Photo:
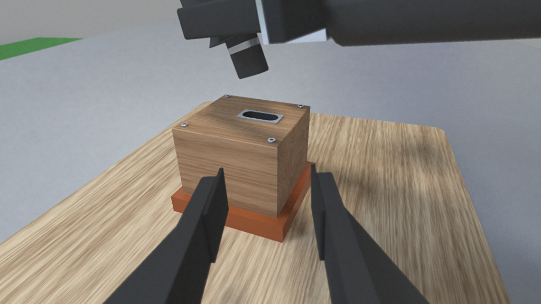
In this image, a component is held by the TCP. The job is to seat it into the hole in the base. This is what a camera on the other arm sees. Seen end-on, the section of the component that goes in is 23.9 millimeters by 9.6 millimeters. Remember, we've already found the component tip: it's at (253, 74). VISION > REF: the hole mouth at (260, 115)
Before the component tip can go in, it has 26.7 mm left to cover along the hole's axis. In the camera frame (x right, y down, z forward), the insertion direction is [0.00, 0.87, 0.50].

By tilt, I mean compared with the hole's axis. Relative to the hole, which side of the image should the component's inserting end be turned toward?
Left
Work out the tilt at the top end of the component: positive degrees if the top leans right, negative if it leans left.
-19°
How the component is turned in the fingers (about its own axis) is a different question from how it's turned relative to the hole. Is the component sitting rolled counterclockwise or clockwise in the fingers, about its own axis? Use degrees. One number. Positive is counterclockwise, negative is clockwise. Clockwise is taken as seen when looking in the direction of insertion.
0
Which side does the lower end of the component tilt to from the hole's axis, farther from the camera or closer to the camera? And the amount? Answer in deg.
Closer, 11 degrees
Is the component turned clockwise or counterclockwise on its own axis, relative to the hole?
Clockwise
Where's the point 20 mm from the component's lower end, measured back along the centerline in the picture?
(241, 41)
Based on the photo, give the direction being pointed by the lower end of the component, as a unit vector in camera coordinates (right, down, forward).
[0.33, 0.89, 0.31]
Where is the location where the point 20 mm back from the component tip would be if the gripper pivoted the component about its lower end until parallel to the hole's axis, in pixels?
(252, 39)
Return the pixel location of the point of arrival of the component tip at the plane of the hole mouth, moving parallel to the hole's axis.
(255, 115)
